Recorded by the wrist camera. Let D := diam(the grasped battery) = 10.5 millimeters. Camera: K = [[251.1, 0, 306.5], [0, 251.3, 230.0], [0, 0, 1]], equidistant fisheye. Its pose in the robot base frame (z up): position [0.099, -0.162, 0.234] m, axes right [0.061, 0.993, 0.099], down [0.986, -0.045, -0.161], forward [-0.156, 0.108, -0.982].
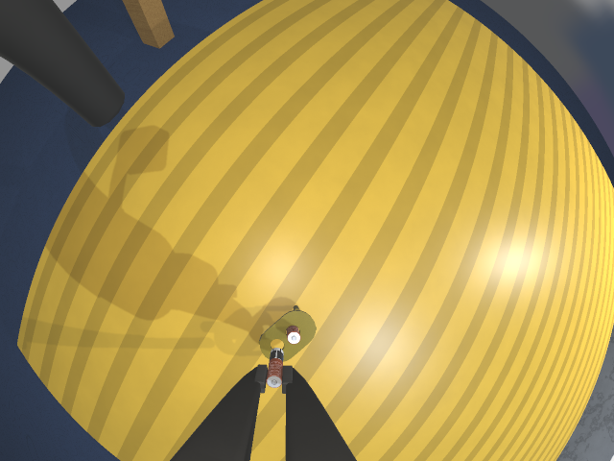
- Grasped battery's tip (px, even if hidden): (277, 353)
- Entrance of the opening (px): (277, 345)
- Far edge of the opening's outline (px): (276, 352)
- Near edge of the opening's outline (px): (277, 339)
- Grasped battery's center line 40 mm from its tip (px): (274, 378)
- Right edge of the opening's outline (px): (284, 346)
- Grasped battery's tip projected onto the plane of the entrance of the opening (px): (277, 349)
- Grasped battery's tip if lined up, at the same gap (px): (277, 349)

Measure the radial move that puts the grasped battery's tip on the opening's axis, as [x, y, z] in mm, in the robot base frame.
[-3.5, 0.3, 0.0]

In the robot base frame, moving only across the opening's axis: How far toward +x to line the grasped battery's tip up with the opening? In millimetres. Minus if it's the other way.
-3

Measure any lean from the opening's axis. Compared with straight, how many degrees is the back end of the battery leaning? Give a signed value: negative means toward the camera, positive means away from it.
+8°

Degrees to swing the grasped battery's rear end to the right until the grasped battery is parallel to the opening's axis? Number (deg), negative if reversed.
1

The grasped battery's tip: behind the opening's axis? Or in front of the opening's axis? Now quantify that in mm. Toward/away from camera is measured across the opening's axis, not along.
Behind, 3 mm

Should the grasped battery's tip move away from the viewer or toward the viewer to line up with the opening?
Toward
